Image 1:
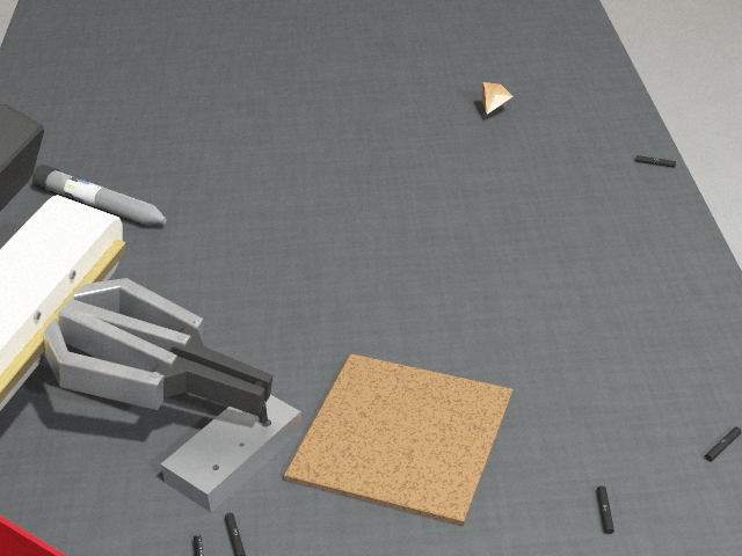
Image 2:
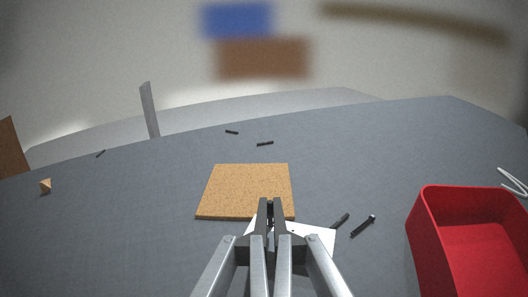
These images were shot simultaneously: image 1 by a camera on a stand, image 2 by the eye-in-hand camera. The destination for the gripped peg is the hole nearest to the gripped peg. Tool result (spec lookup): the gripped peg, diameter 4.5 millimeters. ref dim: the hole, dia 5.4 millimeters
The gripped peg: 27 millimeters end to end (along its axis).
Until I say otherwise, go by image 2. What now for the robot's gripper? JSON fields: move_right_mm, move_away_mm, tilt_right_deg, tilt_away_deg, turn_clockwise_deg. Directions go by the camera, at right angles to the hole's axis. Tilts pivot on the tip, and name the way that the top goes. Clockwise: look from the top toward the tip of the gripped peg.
{"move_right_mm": 0.0, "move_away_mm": 1.5, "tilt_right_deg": 0, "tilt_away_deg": -1, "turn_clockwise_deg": 0}
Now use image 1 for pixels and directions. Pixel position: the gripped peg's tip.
(263, 420)
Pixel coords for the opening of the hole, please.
(266, 423)
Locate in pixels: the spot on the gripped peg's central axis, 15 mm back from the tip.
(260, 400)
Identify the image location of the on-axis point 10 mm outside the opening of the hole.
(264, 409)
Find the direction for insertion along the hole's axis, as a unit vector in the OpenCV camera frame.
[0.04, 0.77, 0.63]
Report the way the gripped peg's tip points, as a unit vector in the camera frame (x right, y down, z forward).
[0.03, 0.77, 0.64]
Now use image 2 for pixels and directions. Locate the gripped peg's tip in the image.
(270, 225)
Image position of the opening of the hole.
(270, 225)
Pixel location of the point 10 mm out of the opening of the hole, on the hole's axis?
(270, 217)
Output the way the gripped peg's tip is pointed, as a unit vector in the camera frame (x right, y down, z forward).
[0.03, 0.89, 0.45]
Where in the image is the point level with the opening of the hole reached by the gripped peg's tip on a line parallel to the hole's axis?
(270, 227)
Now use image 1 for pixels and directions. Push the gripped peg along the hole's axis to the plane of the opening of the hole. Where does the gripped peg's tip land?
(263, 422)
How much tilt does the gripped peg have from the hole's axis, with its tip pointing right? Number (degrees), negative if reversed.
-1
